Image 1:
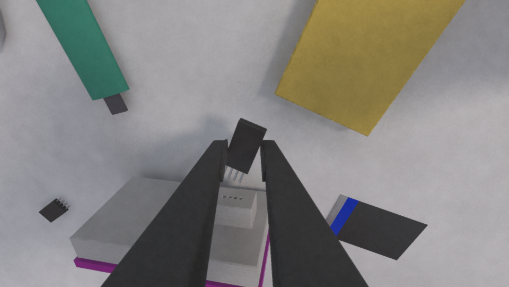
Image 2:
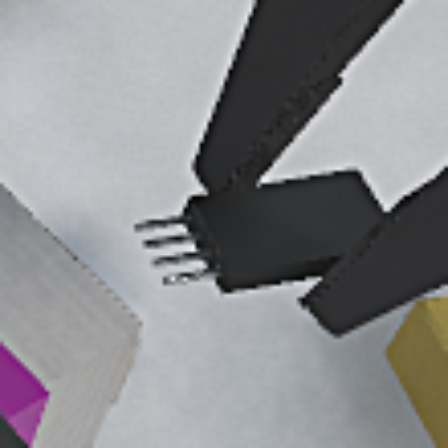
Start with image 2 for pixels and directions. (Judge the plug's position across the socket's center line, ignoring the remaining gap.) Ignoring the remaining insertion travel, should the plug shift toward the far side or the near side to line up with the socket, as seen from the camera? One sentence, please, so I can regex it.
It should shift toward the far side.

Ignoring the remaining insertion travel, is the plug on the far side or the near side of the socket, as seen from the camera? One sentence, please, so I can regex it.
It is on the near side.

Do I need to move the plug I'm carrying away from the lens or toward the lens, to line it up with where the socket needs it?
I need to move it away from the lens.

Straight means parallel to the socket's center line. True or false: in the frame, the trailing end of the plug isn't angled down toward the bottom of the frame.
False

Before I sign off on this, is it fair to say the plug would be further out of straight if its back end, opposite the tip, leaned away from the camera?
No
